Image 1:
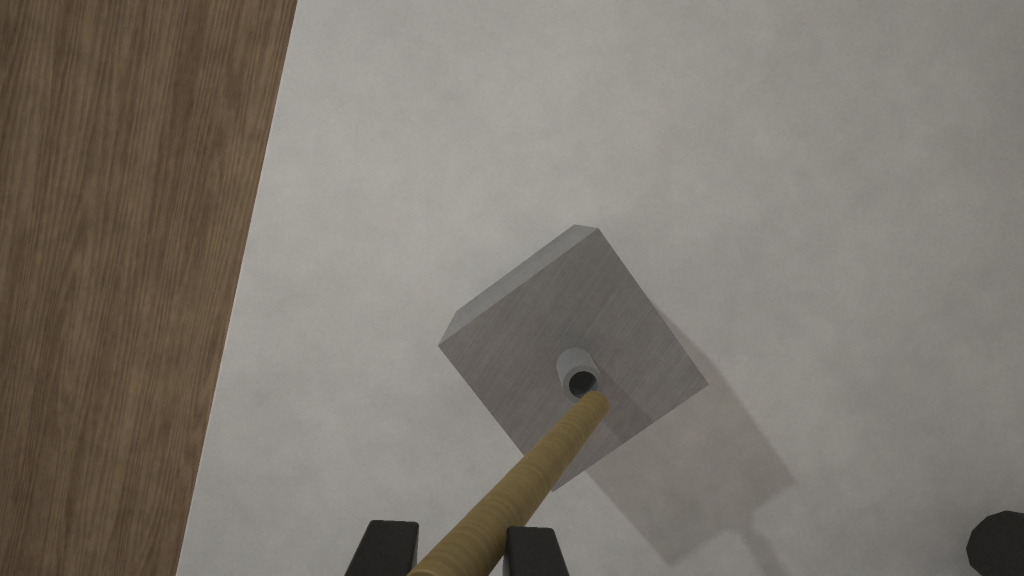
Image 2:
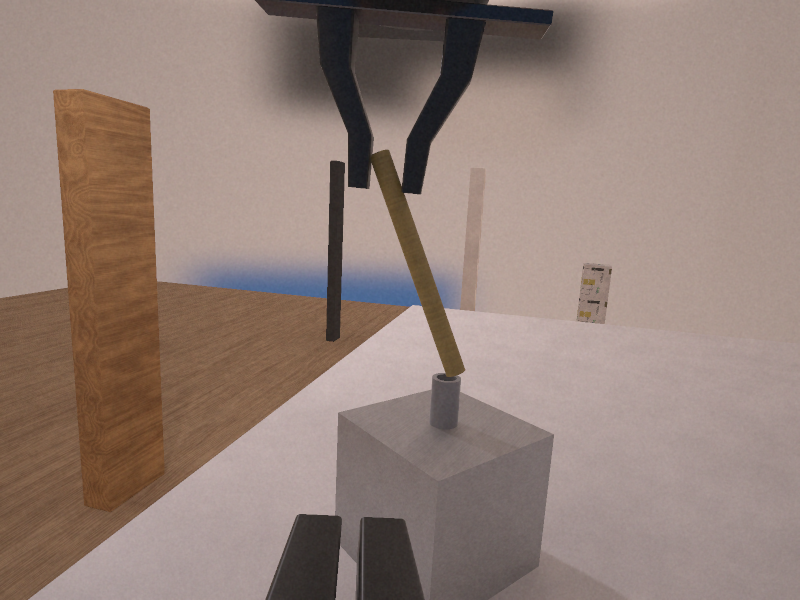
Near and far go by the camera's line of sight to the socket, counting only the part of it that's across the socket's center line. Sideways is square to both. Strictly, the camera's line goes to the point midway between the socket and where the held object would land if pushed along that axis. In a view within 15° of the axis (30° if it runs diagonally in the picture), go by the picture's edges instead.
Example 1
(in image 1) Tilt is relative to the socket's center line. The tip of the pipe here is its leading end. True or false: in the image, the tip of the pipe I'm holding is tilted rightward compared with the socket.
True

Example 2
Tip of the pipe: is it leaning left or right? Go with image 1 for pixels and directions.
Right.

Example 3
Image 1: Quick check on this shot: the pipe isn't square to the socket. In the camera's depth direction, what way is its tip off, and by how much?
Away from the camera, 14°

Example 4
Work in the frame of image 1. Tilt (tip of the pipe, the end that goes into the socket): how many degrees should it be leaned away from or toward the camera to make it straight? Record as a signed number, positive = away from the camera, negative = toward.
-14°

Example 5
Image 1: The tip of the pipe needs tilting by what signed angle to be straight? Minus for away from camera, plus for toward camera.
+14°

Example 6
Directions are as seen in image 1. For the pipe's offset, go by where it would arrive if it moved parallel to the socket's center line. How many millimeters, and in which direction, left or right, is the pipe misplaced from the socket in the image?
1 mm, right

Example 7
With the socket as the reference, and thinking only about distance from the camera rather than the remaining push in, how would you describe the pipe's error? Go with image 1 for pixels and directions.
Further from the camera than the target

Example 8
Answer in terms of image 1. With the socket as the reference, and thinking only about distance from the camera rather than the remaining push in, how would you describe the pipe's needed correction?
Closer to the camera
